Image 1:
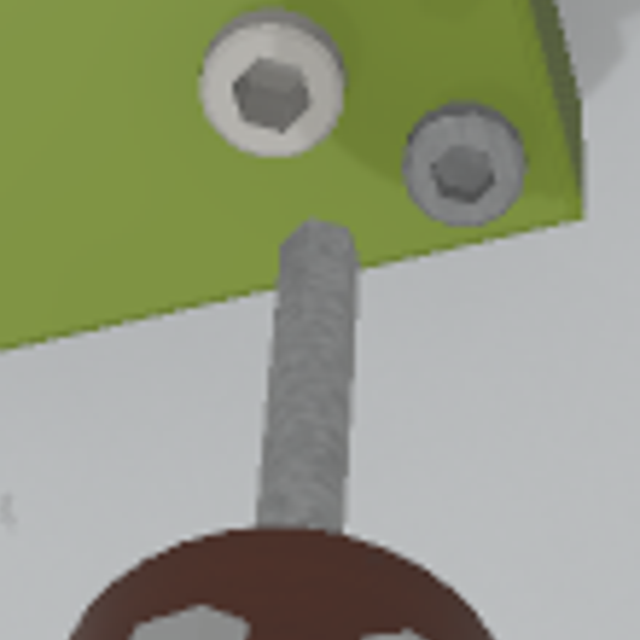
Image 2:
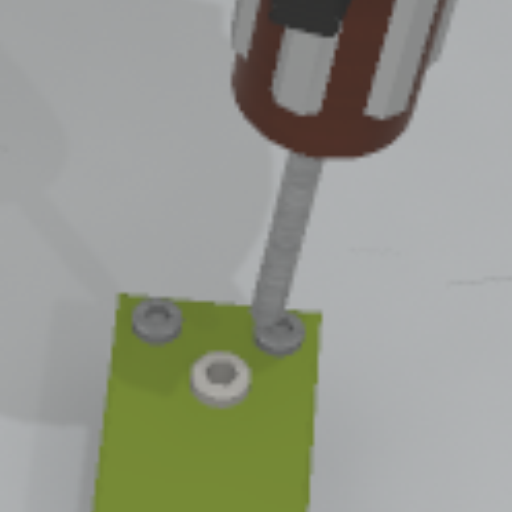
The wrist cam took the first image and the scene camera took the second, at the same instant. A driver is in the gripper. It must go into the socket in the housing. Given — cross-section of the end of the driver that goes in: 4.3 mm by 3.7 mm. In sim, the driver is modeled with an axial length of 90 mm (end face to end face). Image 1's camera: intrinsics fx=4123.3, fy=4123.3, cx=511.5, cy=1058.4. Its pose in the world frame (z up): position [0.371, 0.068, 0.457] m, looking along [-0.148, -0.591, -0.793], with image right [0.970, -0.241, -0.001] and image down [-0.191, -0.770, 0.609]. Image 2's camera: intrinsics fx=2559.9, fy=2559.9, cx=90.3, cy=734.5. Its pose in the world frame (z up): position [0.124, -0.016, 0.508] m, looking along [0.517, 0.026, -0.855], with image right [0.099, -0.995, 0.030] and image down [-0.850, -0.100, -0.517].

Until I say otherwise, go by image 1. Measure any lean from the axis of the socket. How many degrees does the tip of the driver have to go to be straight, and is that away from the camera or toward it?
4°, away from the camera

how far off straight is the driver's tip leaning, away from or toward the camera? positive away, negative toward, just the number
-4°

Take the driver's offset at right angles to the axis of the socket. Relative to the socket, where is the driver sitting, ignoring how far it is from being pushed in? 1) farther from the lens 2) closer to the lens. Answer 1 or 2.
1

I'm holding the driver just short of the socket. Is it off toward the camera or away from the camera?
It's off away from the camera.

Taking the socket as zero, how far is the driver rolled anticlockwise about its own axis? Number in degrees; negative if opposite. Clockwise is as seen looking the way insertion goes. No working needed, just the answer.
0
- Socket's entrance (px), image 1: (271, 95)
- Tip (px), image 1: (320, 250)
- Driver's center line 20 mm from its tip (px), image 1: (304, 464)
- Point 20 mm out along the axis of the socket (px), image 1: (252, 265)
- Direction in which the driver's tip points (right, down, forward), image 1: [0.00, -0.67, 0.74]
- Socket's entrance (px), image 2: (221, 372)
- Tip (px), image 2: (265, 316)
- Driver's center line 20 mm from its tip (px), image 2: (292, 209)
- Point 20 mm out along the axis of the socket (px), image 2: (233, 268)
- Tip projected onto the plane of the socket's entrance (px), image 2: (259, 365)
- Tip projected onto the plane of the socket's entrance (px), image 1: (327, 168)
